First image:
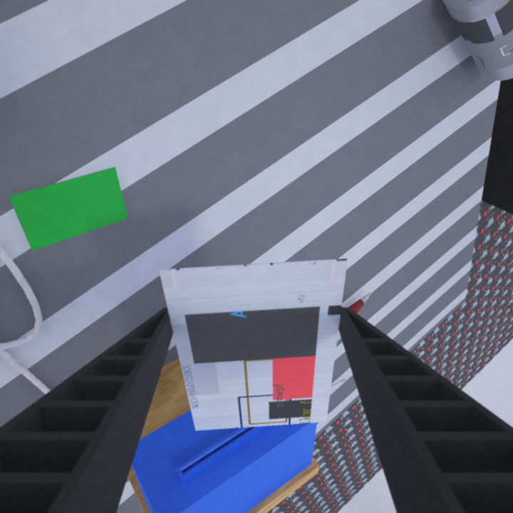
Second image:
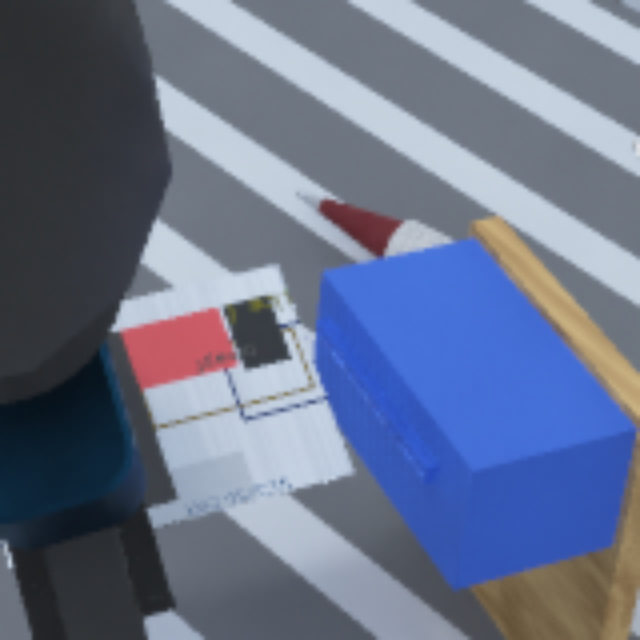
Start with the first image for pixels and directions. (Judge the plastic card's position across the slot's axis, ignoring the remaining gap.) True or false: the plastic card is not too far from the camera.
True
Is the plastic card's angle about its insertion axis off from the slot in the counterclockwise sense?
No.
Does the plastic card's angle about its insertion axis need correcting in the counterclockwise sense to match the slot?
Yes.
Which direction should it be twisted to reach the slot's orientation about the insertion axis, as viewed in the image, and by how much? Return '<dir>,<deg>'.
counterclockwise,31.7
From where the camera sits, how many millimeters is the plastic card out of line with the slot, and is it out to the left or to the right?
9.9 mm, to the right
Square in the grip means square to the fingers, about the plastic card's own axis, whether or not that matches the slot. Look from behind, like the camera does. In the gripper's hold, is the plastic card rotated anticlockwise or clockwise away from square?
It's rotated anticlockwise by 3.1 degrees.
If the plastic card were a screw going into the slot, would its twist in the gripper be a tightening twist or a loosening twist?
It would be a loosening twist of 3.1 degrees.
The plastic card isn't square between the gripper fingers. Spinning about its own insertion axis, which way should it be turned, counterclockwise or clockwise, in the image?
clockwise
